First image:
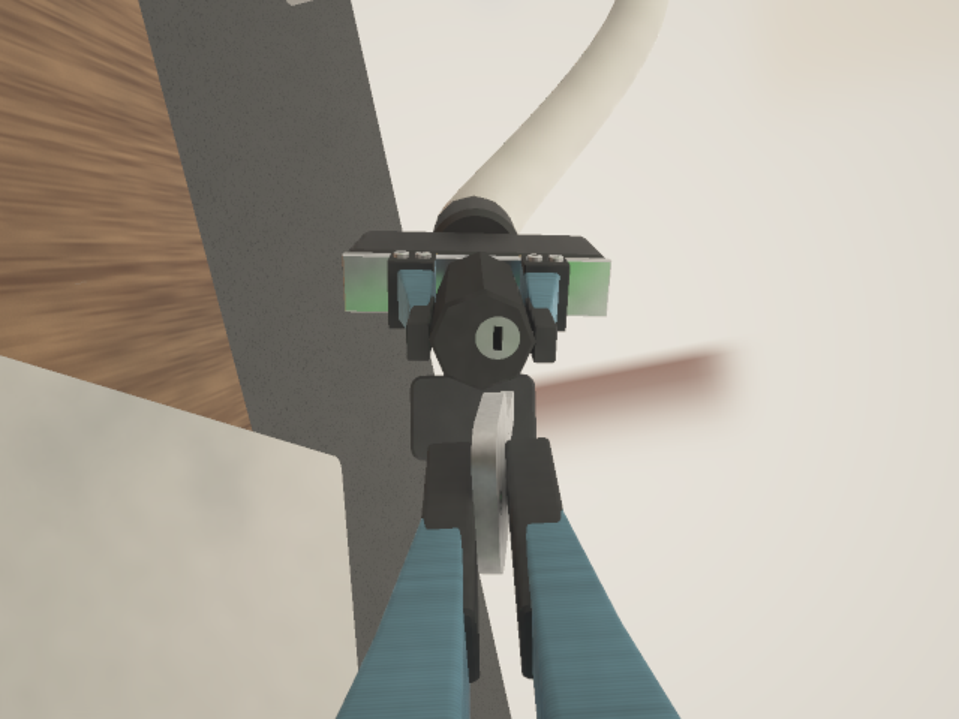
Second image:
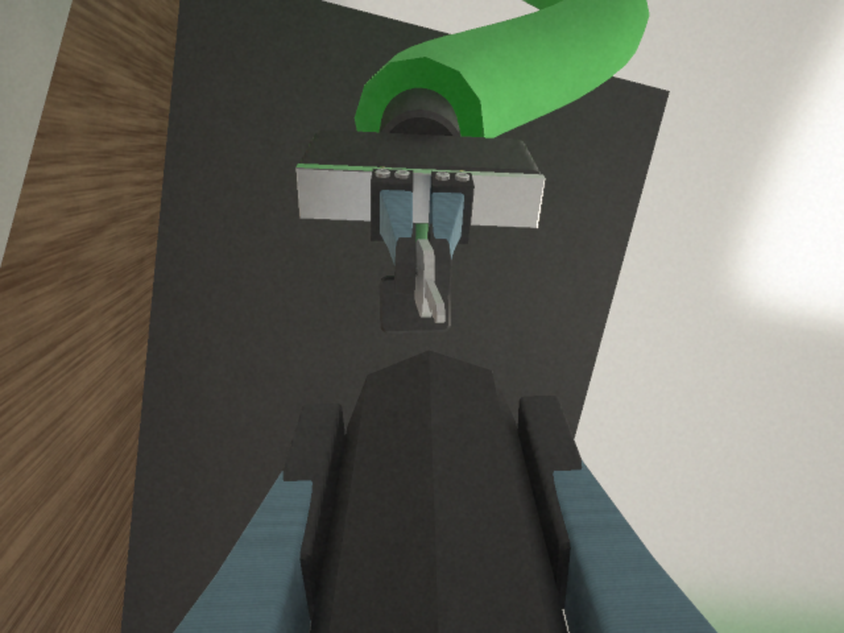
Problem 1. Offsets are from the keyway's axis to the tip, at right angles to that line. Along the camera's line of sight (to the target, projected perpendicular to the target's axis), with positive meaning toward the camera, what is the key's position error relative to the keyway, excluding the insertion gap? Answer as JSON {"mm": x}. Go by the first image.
{"mm": 5.5}
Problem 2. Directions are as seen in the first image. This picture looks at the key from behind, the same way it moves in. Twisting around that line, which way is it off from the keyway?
Counterclockwise.
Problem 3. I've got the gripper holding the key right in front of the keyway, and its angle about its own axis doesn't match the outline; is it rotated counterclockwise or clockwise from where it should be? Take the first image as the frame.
It's rotated 4° counterclockwise from where it should be.
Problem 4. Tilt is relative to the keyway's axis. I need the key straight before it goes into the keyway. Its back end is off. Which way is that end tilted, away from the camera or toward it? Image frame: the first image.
Toward the camera.
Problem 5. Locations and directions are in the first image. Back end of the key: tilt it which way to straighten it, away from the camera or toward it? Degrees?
Away from the camera, 4°
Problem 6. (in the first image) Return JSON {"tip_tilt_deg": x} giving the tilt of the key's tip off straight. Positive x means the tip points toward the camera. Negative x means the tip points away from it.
{"tip_tilt_deg": -4}
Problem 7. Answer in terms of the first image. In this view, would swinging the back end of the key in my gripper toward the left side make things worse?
Yes
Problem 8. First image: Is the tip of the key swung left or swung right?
It's swung right.
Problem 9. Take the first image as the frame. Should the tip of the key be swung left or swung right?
It should be swung left.
